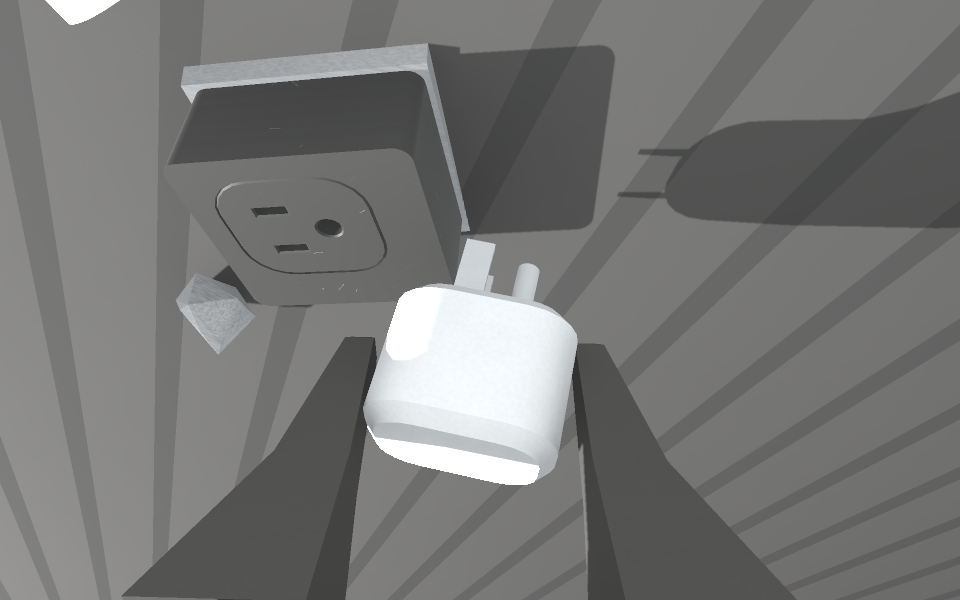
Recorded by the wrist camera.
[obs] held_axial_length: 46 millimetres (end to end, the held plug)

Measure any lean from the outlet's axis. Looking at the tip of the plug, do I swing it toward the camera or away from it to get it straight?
Away
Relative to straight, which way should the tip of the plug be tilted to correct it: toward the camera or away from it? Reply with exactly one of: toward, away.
away
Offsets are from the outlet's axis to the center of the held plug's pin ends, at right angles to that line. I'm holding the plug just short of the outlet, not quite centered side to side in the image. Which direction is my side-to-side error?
Rightward.
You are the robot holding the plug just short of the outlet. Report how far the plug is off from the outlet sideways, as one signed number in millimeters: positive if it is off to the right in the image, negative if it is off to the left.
+44.6 mm
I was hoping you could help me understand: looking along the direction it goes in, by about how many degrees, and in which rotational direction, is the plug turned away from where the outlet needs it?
10° clockwise
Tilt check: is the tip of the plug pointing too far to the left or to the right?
right
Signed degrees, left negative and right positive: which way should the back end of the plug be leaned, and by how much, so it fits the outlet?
+9°
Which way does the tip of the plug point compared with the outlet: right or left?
Right
